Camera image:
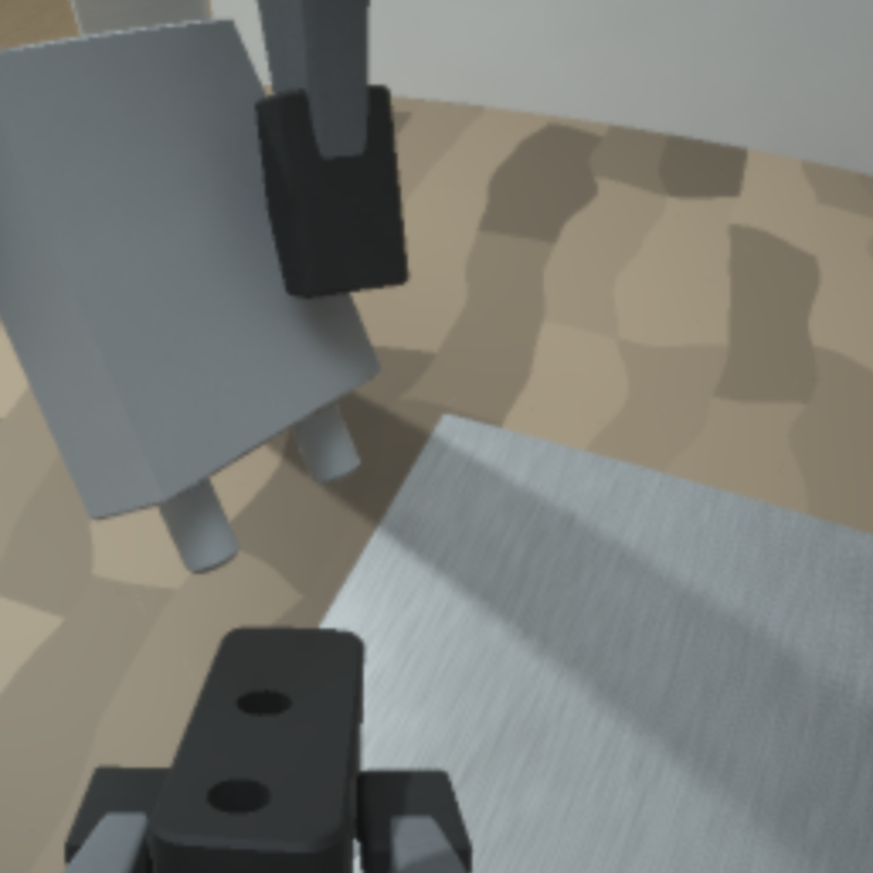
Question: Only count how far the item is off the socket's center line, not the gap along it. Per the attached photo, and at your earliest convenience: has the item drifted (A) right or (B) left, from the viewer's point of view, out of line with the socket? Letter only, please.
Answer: A

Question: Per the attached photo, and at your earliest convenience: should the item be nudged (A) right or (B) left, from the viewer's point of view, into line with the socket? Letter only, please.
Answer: B

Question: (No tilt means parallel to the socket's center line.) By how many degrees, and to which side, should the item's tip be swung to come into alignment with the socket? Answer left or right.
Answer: 22.4 degrees, left

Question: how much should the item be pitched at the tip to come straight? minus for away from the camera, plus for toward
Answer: -4.6°
